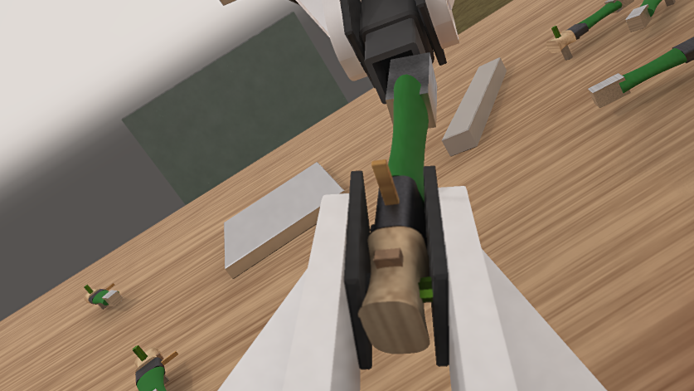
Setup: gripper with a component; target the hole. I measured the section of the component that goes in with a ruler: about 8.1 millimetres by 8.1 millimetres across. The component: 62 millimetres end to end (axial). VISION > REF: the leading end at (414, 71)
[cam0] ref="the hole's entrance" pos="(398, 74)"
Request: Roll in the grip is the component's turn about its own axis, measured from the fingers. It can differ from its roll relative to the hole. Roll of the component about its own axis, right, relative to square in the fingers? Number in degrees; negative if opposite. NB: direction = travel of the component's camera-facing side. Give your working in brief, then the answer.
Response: Across its leading end, its midline runs from (396, 75) to (432, 68)
Square in the fingers, that would run from (395, 72) to (433, 71)
So it's rolled about 10° left
So: -10
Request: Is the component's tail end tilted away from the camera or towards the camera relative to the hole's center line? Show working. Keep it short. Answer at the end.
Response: If it were straight, the component would be seen about 27° from end-on
It's seen about 33° from end-on
Its tail end leans 33 - 27 = 6° away from the camera, so its leading end points towards the camera
So: Away
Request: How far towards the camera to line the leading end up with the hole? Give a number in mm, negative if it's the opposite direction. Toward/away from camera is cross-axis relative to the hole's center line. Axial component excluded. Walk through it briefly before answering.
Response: Leading end at (414, 71), hole at (398, 74)
Gap along the axis ≈ 0.8 mm
Pushed straight in, it lands at (414, 70)
Its miss has a component of 3.0 px towards the camera
Scale that way ≈ 4.36 px/mm
Offset = 3.0 / 4.36 = 0.7 mm
So: -0.7
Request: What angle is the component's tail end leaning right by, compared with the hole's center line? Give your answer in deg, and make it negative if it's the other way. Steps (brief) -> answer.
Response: Leading end at (414, 71)
50 mm back along its center line: (400, 260)
If it were straight, that would be at (430, 237)
The difference has a component of 31.6 px left
At about 6.93 px/mm, that's 31.6 / 6.93 = 4.6 mm
Its tail end leans asin(4.6 / 50) = 5° that way, so its leading end points right
So: -5
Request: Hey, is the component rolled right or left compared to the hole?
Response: Right
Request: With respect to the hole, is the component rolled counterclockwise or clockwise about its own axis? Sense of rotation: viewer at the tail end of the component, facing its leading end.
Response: Clockwise
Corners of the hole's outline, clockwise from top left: (371, 63), (411, 49), (424, 85), (386, 98)
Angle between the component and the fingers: 7°
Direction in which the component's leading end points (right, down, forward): [0.10, -0.71, 0.69]
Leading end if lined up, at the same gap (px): (398, 76)
